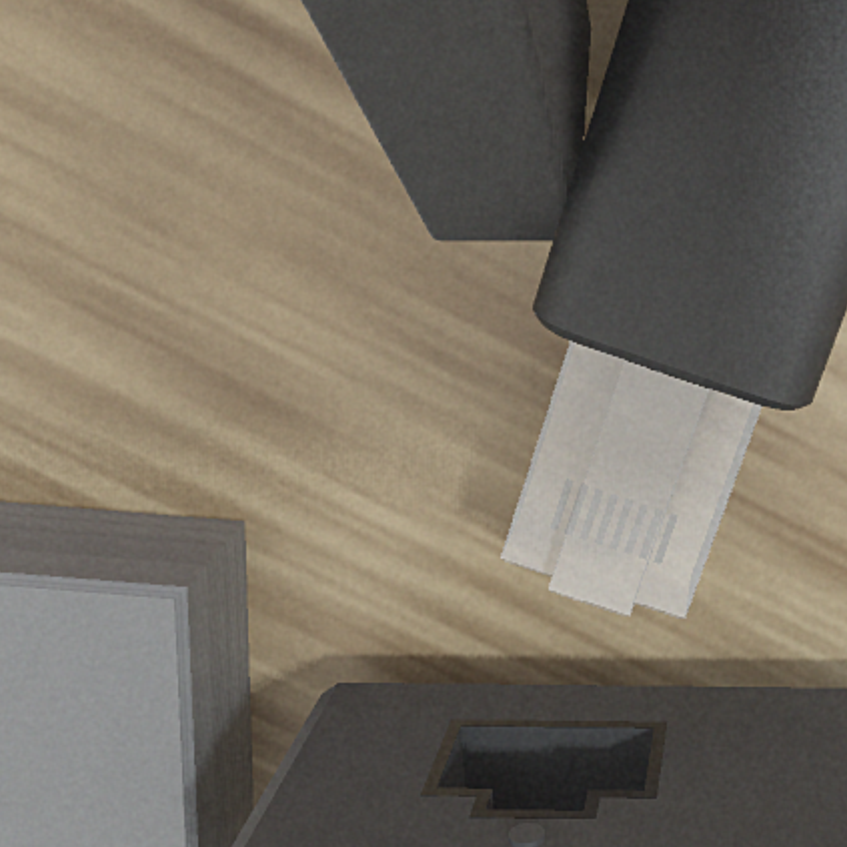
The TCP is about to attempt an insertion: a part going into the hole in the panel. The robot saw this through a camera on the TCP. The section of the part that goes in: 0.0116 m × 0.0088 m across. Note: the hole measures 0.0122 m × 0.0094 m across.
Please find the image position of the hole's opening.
(549,757)
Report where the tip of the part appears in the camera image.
(597,571)
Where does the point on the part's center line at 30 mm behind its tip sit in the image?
(757,105)
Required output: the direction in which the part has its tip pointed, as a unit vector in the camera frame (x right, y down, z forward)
[-0.33, 0.91, 0.26]
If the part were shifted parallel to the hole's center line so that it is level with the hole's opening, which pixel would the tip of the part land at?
(602,717)
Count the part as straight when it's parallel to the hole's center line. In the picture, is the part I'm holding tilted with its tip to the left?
Yes
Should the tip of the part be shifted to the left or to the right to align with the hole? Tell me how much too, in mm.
left, 3 mm
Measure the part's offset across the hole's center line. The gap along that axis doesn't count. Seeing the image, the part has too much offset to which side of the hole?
The right
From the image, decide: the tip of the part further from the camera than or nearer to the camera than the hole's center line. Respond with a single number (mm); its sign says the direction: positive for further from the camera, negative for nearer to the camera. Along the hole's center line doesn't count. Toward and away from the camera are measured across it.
5
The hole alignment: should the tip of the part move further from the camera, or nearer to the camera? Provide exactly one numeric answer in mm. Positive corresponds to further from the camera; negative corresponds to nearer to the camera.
-5
